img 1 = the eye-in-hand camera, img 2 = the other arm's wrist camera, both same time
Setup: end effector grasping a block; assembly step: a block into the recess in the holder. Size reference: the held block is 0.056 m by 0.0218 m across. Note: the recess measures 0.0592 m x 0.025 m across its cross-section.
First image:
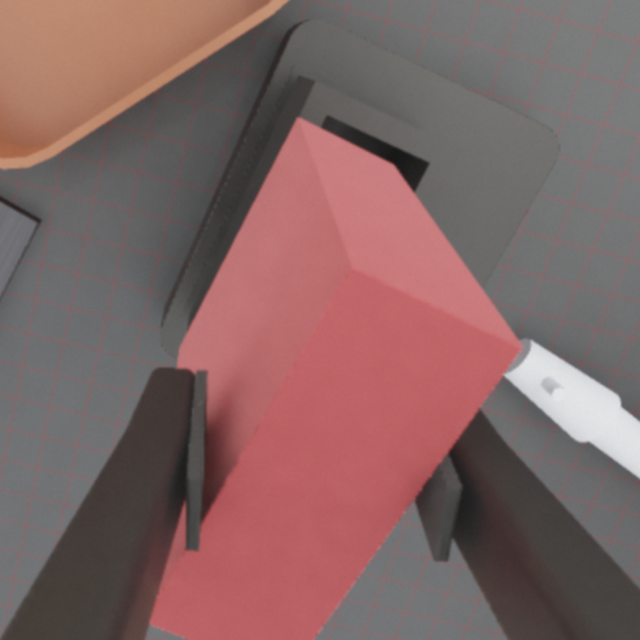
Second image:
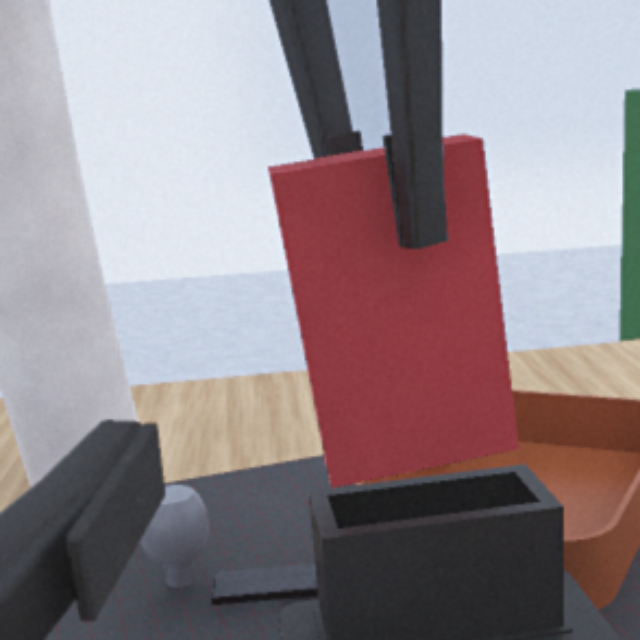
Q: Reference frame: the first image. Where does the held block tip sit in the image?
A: (280, 260)
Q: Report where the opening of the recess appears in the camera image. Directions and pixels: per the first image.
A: (317, 262)
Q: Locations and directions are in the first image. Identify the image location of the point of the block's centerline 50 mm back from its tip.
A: (295, 362)
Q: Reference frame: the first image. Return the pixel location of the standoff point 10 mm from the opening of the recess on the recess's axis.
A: (322, 273)
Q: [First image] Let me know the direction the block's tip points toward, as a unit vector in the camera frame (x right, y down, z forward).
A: [0.05, -0.44, 0.89]
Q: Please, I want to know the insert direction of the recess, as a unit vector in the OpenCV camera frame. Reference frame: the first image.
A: [0.03, -0.35, 0.94]
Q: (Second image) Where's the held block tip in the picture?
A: (419, 455)
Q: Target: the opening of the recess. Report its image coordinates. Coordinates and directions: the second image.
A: (431, 498)
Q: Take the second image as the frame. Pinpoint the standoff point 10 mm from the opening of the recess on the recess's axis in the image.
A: (430, 467)
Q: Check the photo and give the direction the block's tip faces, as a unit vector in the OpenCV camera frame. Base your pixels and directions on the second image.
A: [0.14, 0.92, 0.37]
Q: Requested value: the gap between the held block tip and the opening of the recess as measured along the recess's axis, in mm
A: 10.3 mm
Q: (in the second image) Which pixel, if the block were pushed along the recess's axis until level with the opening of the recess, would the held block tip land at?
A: (421, 487)
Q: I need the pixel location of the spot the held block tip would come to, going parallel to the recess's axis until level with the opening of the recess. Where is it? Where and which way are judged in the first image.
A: (277, 250)
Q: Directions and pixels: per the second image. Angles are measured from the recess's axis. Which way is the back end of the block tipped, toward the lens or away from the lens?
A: Toward the lens
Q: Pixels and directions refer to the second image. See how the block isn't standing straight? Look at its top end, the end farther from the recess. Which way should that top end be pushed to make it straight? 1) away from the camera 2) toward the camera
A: 1
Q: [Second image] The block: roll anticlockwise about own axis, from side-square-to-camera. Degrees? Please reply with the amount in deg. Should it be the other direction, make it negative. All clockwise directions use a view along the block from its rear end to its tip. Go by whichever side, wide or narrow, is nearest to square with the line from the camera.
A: +7
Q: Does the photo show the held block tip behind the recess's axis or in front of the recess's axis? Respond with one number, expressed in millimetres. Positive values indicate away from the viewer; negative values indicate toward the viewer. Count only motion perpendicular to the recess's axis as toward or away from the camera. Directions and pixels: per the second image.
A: +9.1
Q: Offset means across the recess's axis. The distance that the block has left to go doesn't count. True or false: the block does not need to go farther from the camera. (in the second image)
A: True
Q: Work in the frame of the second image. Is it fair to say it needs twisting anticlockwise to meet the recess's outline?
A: Yes
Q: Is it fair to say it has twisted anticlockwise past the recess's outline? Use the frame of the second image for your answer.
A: No
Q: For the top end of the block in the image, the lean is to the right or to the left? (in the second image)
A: left
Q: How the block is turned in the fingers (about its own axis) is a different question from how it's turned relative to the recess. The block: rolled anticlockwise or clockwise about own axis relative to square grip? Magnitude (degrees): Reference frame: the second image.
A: Clockwise, 24°
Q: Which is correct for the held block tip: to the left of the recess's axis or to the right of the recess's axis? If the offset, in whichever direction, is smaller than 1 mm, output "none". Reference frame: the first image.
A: Left
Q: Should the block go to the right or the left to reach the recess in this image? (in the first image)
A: The right
